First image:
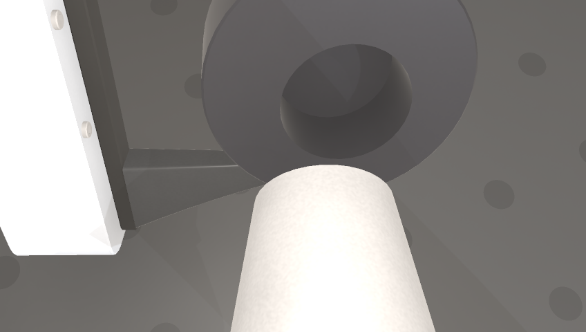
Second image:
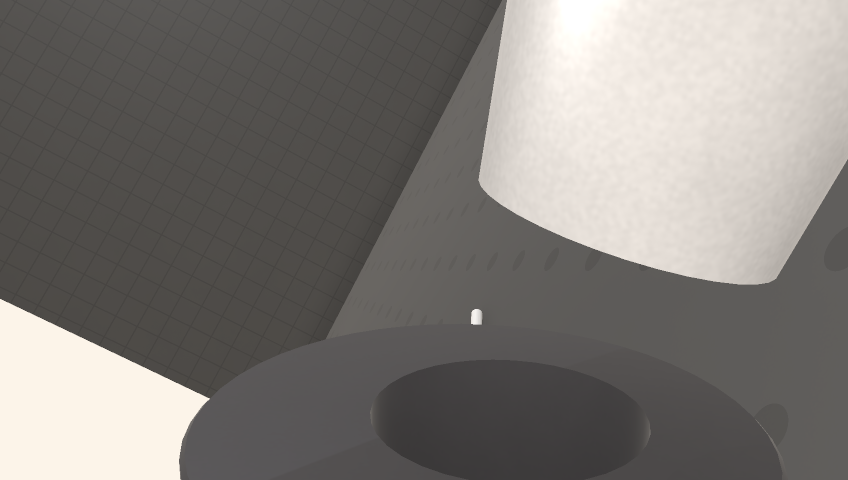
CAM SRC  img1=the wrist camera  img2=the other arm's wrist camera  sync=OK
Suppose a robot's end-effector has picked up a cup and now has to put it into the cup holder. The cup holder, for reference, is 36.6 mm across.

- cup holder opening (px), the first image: [346, 105]
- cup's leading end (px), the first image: [323, 207]
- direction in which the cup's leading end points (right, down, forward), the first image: [-0.01, -0.79, 0.61]
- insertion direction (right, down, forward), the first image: [-0.11, -0.62, 0.78]
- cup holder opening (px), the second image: [507, 411]
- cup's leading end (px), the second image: [623, 219]
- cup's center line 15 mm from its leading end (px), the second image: [669, 89]
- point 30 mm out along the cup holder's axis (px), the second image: [516, 189]
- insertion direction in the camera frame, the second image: [-0.01, 0.97, 0.23]
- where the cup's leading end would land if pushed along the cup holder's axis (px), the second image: [607, 448]
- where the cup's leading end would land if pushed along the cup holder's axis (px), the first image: [308, 139]

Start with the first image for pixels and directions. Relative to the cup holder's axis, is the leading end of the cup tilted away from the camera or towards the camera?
towards

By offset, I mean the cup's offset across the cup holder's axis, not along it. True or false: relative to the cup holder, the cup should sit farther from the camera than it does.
False

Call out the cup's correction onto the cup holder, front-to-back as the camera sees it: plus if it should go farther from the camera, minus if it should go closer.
-8 mm

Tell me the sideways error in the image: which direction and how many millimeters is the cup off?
Left, 13 mm

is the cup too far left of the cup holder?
yes

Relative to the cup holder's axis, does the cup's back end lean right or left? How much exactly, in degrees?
9 degrees left

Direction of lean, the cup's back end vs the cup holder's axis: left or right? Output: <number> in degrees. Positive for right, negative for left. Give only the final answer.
-9
